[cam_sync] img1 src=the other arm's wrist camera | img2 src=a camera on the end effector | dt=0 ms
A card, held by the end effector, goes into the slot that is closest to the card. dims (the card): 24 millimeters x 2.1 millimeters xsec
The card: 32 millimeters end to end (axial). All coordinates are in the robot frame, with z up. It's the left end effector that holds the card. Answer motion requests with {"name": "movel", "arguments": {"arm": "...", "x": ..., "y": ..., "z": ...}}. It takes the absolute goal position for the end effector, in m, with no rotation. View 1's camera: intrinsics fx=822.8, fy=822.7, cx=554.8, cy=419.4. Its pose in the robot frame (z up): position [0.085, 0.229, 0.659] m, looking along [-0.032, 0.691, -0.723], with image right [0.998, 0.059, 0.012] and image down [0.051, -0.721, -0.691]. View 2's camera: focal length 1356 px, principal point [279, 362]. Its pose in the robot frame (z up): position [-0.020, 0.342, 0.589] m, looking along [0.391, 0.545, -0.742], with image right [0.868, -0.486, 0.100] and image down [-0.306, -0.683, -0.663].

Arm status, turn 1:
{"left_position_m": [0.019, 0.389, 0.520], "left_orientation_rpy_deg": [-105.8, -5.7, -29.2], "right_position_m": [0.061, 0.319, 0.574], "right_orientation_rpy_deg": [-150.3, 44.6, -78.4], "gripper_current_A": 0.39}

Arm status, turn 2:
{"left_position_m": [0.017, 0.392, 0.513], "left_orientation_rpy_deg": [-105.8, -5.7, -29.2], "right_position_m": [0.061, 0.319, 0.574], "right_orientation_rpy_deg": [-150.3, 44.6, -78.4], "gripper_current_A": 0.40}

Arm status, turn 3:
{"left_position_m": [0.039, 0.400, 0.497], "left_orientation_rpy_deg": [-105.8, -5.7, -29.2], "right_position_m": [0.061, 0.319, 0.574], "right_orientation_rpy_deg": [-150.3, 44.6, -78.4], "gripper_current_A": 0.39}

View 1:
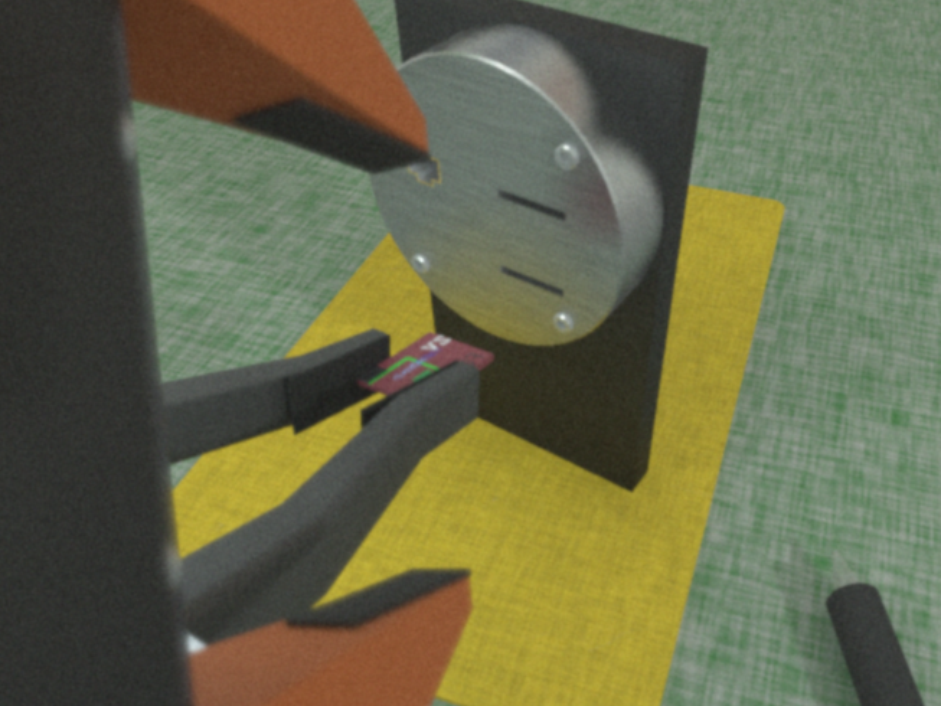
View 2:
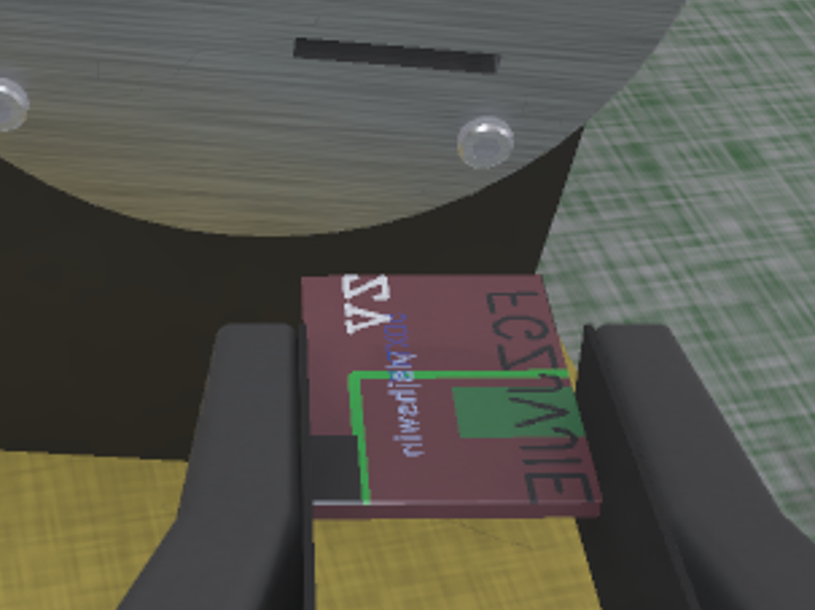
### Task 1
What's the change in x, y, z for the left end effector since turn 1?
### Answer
[0.020, 0.011, -0.023]

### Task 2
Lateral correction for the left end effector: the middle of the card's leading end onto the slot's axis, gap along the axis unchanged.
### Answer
{"name": "movel", "arguments": {"arm": "left", "x": 0.039, "y": 0.400, "z": 0.497}}
